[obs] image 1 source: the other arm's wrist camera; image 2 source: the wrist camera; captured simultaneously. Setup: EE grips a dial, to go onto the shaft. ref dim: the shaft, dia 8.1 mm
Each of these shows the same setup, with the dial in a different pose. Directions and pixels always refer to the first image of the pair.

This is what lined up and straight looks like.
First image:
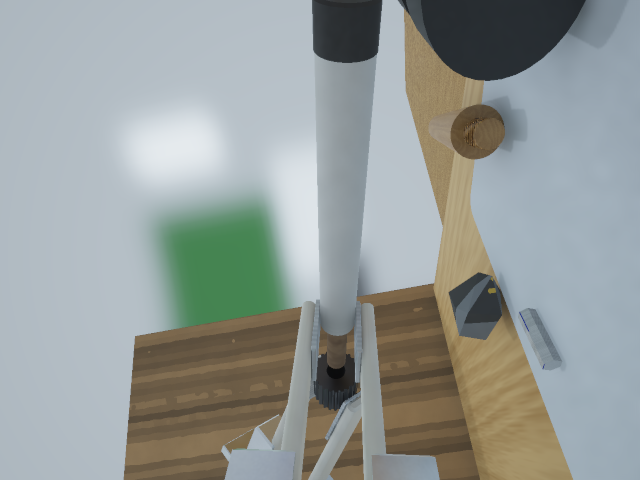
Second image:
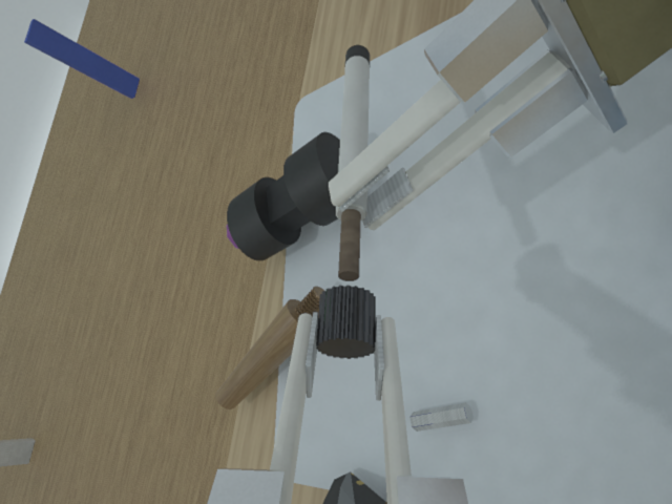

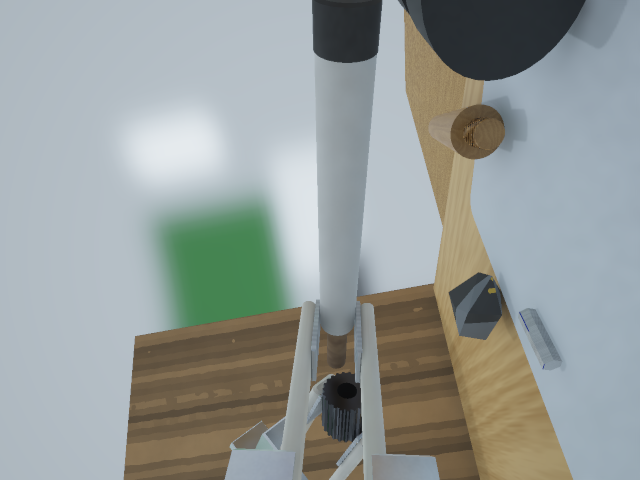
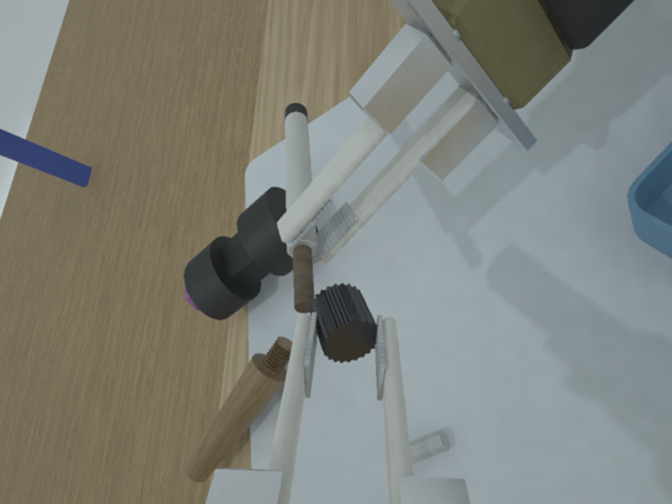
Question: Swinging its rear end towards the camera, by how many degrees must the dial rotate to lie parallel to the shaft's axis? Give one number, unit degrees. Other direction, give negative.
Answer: -16
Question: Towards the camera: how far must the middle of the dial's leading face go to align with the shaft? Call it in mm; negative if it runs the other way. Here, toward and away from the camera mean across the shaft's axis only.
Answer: -12
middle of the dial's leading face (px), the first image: (347, 390)
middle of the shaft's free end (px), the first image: (336, 360)

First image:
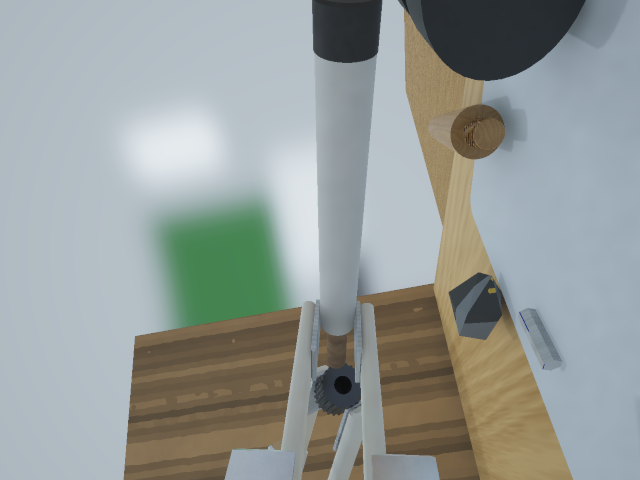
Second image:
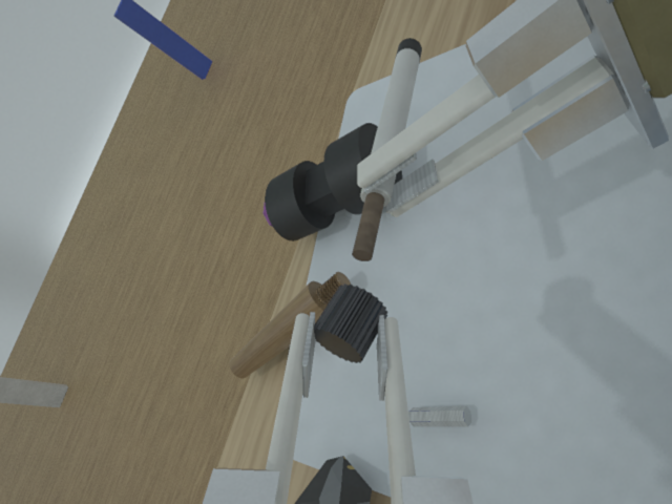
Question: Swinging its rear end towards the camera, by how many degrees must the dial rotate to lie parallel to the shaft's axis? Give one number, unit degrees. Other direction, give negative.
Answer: 12
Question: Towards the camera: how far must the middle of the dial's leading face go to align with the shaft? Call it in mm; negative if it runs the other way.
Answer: -2
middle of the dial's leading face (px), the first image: (343, 384)
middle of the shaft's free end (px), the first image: (336, 360)

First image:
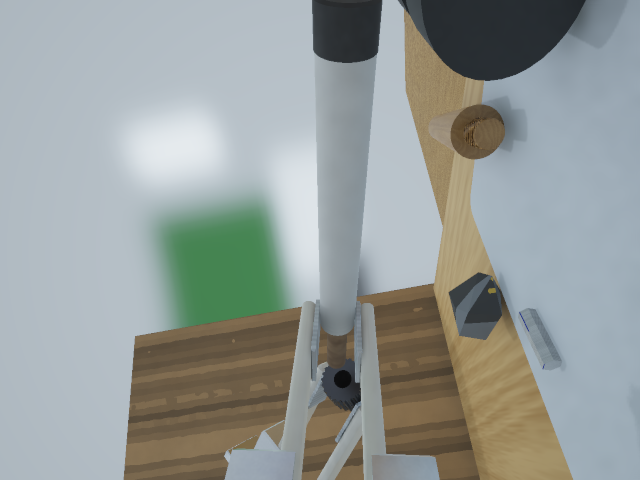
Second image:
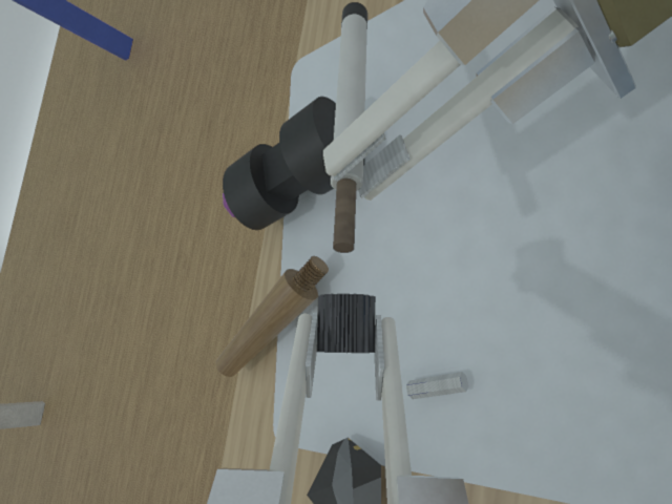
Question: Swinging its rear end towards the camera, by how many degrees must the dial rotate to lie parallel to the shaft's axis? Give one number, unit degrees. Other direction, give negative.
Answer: 11
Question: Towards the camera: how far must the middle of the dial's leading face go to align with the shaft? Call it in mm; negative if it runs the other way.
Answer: 1
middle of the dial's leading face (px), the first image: (342, 379)
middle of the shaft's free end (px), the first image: (336, 360)

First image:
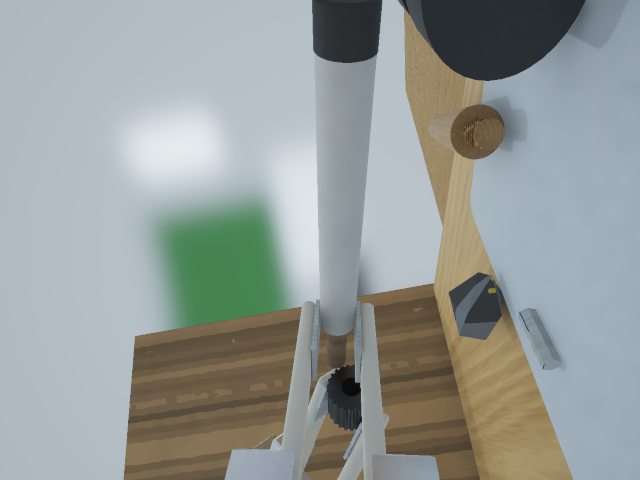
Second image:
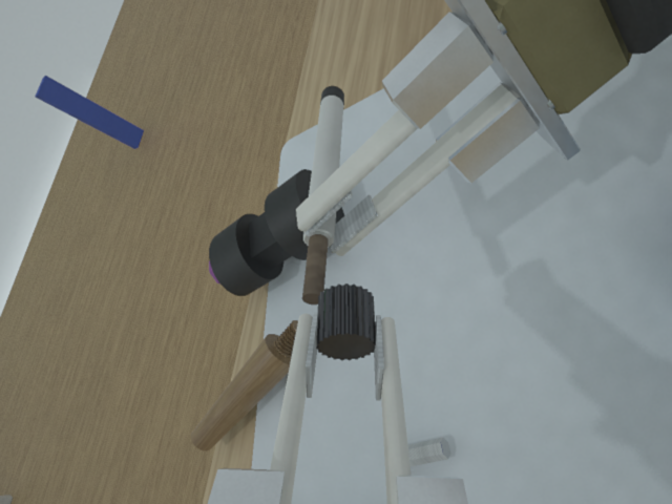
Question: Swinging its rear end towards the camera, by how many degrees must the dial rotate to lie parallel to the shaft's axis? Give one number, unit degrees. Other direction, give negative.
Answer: -2
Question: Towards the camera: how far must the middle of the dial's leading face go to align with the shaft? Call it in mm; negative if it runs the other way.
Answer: -11
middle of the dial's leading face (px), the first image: (351, 386)
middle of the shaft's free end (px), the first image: (336, 360)

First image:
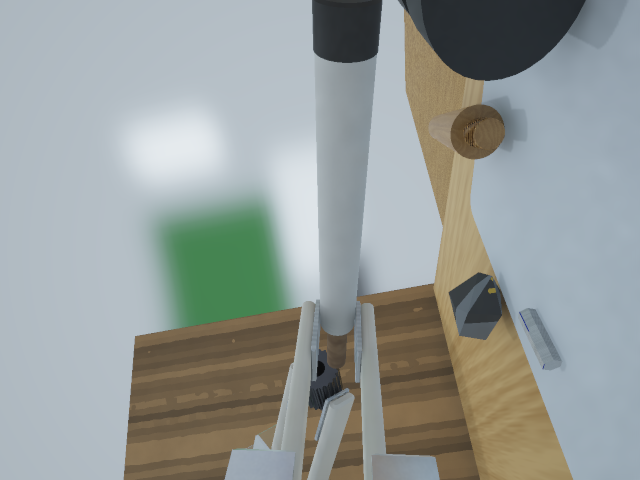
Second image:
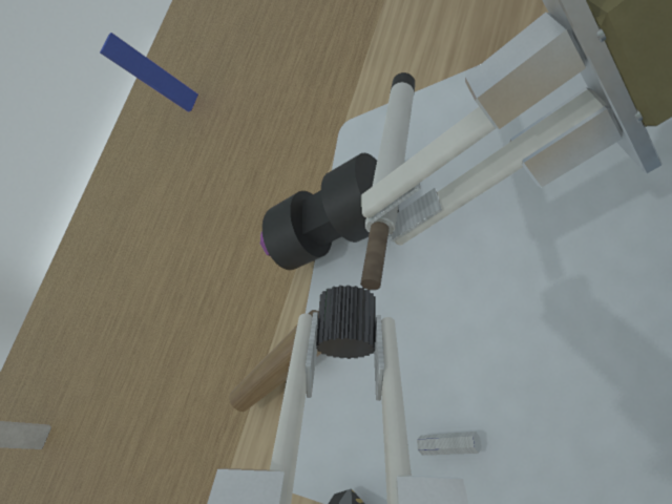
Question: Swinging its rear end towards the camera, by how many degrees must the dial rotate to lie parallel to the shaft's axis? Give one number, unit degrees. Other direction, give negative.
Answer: -3
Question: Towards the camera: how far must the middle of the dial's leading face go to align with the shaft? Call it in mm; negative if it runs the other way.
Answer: 2
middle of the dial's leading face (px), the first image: (315, 368)
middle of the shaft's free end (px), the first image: (336, 360)
